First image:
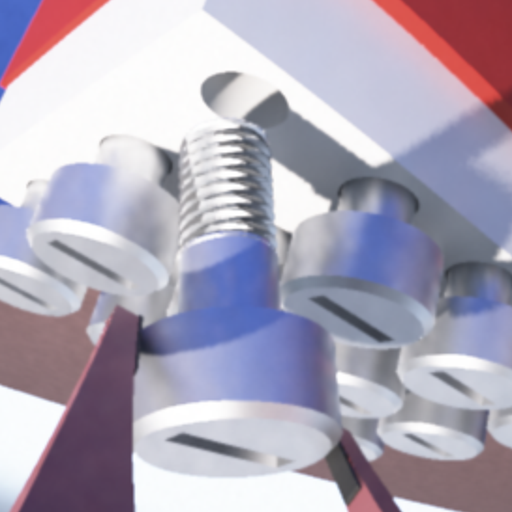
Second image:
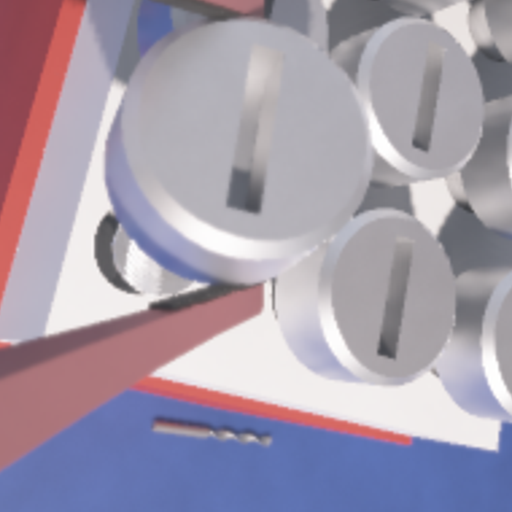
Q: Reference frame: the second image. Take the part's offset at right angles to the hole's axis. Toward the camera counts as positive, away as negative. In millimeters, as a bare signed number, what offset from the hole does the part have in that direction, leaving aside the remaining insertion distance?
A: 2
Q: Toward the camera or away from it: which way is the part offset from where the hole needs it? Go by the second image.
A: Toward
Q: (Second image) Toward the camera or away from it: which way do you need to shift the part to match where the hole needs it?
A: Away
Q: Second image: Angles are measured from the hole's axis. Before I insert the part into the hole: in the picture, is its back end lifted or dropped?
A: Lifted
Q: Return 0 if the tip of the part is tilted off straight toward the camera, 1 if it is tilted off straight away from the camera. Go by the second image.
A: 1
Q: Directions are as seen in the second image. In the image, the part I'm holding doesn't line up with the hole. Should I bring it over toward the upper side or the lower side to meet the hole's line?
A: upper
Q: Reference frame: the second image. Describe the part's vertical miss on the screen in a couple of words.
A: Too far down
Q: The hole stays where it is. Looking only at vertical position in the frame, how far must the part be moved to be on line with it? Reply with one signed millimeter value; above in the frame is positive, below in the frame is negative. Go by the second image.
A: +1 mm
